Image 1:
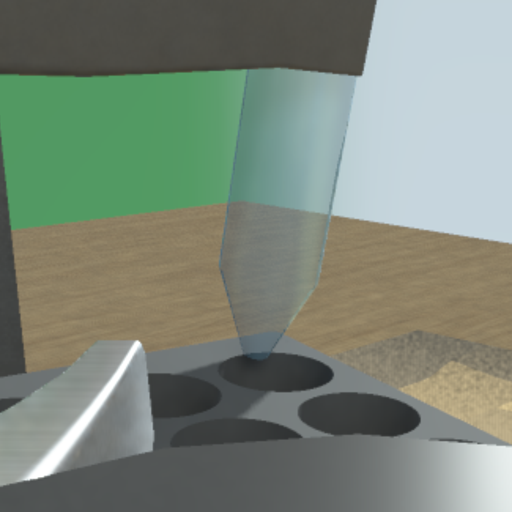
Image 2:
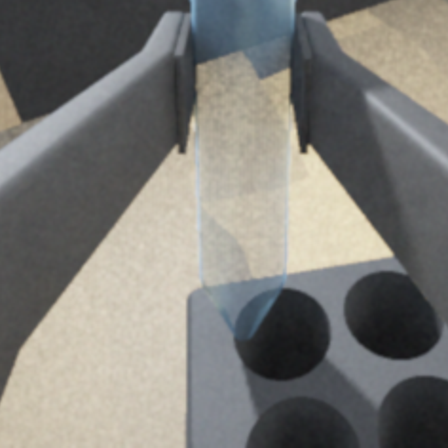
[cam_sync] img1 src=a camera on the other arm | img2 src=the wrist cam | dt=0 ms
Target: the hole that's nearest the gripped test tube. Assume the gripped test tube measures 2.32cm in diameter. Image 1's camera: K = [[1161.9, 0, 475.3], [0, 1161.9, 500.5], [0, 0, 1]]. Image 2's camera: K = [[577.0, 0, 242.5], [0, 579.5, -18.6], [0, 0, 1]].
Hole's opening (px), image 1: [276, 371]
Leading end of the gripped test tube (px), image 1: [255, 354]
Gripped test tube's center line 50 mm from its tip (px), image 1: [289, 148]
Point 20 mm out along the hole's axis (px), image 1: [278, 288]
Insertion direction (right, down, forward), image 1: [-0.10, 0.90, 0.43]
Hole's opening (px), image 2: [282, 330]
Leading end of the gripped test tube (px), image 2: [242, 331]
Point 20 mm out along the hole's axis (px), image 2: [274, 278]
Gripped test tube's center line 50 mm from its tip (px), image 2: [242, 176]
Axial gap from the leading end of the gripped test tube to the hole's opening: 0.6 mm
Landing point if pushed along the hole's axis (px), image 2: [243, 332]
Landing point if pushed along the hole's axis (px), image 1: [255, 356]
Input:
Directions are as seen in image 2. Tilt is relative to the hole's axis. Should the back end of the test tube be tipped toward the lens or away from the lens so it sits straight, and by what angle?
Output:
Toward the lens, 4.1°
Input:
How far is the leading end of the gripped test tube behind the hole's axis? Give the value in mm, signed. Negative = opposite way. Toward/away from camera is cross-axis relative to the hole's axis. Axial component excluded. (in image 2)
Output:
1.7
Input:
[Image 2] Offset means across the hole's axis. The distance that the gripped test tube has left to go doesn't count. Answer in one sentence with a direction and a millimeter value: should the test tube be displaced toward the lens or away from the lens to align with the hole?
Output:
It should be displaced 1.7 mm toward the lens.
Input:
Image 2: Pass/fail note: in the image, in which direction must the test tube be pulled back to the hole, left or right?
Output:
Right
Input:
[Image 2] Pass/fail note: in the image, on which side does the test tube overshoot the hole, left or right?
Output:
Left
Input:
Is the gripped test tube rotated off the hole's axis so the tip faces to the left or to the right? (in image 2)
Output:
Left
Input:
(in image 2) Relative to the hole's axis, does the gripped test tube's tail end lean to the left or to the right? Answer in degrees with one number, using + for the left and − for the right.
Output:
-7.3
